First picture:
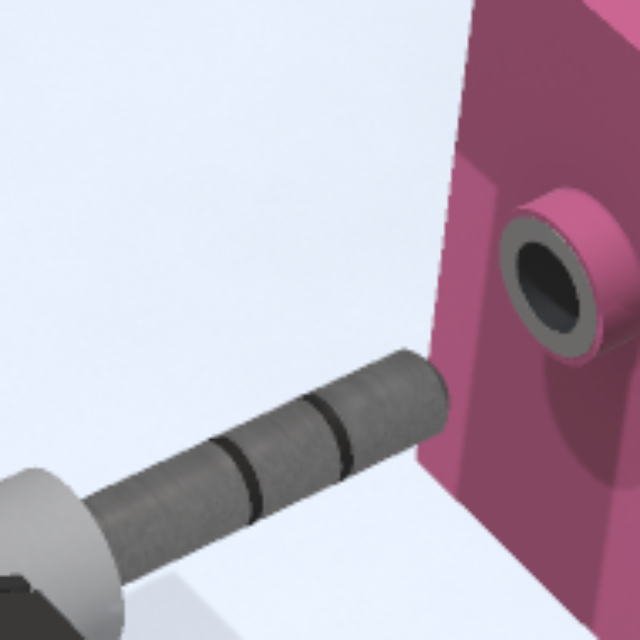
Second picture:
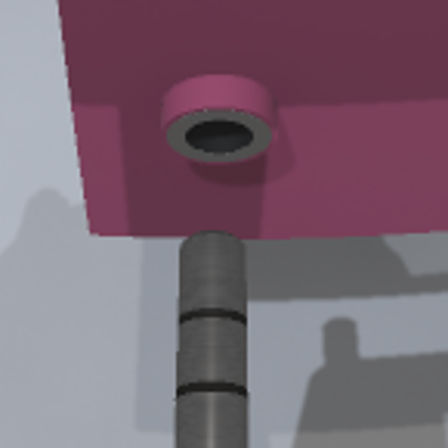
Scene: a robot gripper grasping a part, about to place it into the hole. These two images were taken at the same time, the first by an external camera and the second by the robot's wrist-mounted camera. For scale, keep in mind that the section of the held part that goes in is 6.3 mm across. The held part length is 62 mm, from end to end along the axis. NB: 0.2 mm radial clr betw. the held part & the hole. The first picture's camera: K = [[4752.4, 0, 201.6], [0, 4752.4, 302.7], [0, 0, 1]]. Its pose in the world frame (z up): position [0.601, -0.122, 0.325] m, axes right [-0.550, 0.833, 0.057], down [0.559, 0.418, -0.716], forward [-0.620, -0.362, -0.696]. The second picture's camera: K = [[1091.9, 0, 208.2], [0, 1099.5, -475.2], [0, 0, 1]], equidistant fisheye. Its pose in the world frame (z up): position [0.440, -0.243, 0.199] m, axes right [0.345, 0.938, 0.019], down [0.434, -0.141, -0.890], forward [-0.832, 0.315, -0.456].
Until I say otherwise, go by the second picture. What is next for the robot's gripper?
Move the part 0.6 mm right and 5.0 mm closer to the camera. Then slide it straight in.
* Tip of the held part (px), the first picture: (429, 387)
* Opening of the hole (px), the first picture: (548, 287)
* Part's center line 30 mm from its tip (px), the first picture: (67, 558)
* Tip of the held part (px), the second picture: (212, 239)
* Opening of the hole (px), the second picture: (219, 136)
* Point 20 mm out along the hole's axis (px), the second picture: (219, 318)
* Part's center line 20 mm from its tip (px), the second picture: (211, 426)
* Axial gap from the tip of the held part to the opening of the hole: 9.3 mm
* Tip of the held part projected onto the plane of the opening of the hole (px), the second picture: (213, 160)
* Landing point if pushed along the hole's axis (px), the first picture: (535, 334)
